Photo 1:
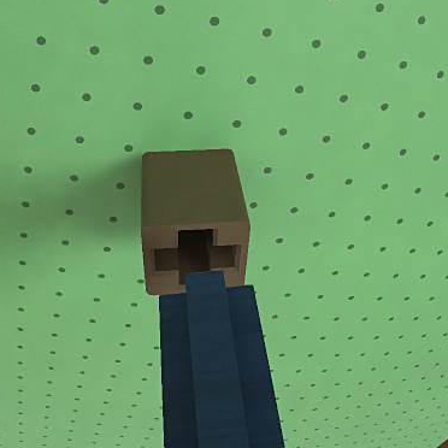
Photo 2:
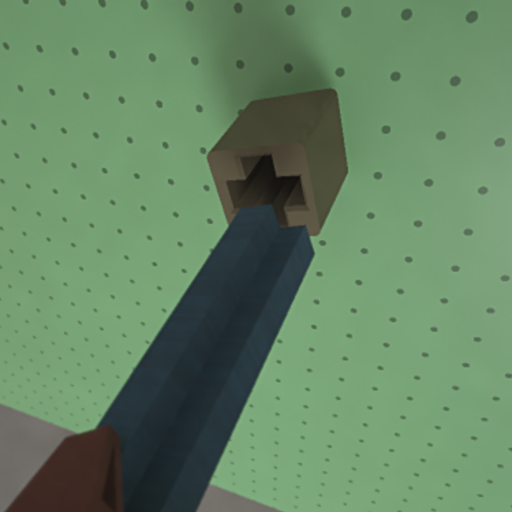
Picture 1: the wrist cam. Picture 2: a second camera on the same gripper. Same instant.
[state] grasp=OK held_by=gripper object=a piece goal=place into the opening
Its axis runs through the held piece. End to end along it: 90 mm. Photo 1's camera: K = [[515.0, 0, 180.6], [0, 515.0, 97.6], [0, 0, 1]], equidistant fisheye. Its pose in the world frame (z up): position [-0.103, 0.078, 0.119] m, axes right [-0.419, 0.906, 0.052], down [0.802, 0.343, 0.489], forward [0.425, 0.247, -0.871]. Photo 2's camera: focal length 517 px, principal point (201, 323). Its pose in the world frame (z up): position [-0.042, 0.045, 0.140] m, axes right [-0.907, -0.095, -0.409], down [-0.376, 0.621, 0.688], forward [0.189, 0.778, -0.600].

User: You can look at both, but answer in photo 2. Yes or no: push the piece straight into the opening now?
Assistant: No. Roll the piece 5.4° clockwise, as seen from its back end. Move the piece 7 mm left and 5 mm away from the camera. Then push it straight in.
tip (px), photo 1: (206, 297)
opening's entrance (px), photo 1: (195, 261)
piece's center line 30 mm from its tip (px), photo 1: (221, 422)
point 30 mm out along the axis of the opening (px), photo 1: (205, 361)
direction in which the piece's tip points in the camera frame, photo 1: [-0.05, -0.49, 0.87]
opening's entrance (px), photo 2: (263, 194)
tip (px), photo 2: (271, 240)
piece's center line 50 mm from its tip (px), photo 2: (175, 412)
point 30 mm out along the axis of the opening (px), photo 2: (218, 266)
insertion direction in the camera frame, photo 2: [0.41, -0.69, 0.60]
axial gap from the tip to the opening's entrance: 19 mm
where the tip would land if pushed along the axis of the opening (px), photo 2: (295, 196)
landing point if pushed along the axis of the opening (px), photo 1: (199, 237)
